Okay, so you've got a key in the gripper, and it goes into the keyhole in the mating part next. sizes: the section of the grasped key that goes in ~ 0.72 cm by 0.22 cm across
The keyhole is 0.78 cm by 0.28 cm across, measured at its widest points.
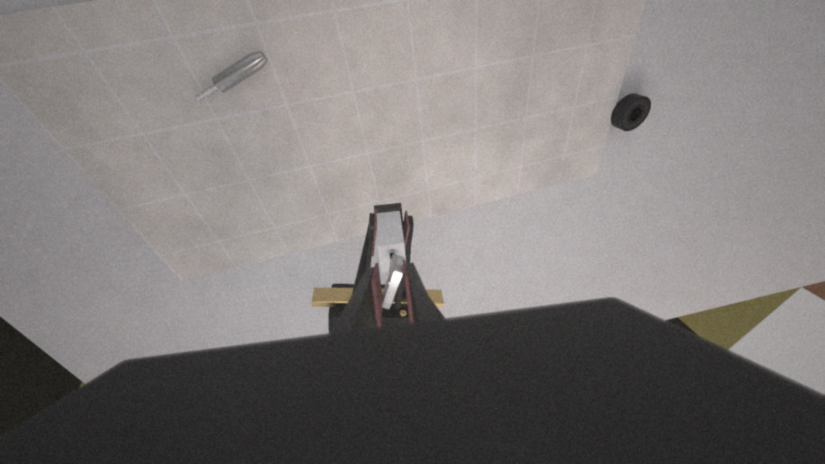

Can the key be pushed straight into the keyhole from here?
No. Swing the key's back end 29 degrees to the far side, pivoting on its leading end. Roll it 26 degrees counterclockwise, as seen from its back end. Then push it straight in.
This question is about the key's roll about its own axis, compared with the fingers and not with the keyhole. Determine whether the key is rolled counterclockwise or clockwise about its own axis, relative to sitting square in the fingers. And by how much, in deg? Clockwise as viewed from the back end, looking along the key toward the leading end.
clockwise, 26 degrees
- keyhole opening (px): [392, 258]
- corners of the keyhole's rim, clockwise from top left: [389, 253], [394, 252], [395, 263], [390, 263]
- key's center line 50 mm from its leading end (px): [392, 286]
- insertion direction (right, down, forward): [-0.11, -0.60, 0.79]
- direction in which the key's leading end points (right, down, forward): [-0.07, -0.14, 0.99]
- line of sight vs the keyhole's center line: 41 degrees
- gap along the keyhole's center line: 0.8 mm
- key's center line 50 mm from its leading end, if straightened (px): [399, 336]
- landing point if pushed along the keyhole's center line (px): [392, 258]
